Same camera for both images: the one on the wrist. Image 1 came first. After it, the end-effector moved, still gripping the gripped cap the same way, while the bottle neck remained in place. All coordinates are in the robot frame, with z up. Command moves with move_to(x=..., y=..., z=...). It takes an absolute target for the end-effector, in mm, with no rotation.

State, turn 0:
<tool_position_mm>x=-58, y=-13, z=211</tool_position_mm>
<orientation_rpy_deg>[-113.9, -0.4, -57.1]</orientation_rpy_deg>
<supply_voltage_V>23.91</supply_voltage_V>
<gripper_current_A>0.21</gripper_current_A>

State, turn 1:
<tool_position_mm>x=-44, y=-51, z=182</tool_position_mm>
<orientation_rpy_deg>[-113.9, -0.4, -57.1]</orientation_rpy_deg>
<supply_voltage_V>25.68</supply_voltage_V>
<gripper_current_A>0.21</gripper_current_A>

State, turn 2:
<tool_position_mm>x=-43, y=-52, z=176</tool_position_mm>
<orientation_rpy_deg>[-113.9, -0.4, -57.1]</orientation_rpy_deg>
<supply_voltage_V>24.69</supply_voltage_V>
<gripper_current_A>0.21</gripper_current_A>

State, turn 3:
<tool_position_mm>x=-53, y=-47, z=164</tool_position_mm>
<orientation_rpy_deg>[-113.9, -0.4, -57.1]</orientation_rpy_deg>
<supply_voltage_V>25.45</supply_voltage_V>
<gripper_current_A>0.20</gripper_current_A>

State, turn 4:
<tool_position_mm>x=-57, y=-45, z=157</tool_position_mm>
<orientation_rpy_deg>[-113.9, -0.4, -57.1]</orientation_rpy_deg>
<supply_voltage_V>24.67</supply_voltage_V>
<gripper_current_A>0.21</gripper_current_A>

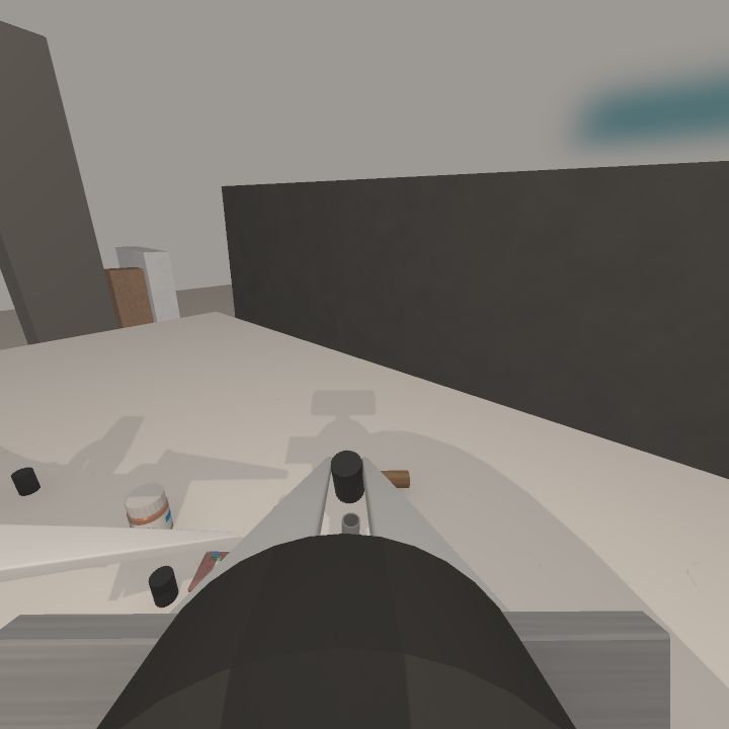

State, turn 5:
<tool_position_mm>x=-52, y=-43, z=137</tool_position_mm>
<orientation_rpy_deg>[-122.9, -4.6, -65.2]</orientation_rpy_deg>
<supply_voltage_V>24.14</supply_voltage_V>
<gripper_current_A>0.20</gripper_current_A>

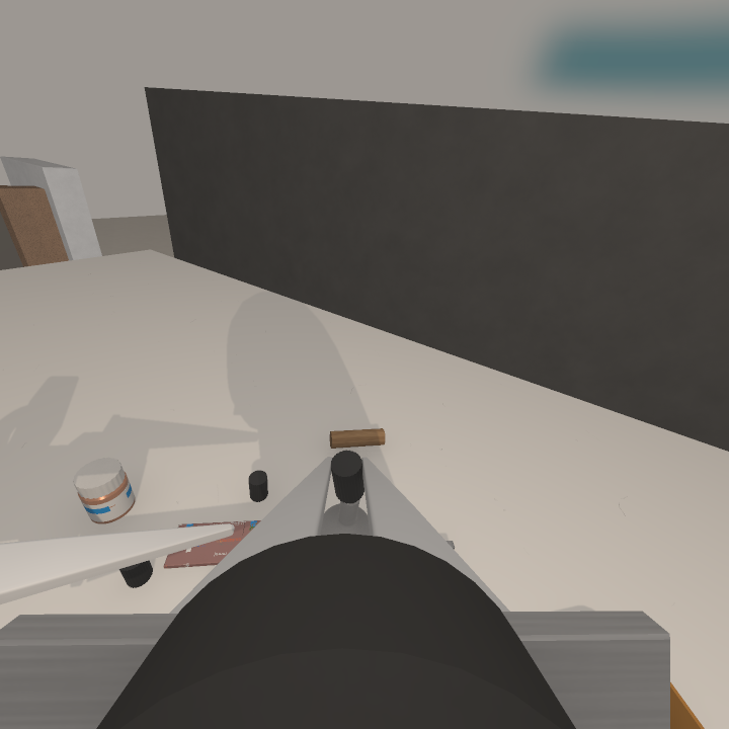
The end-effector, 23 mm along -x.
move_to(x=-75, y=-43, z=137)
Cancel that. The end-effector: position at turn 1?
x=-44, y=-51, z=182
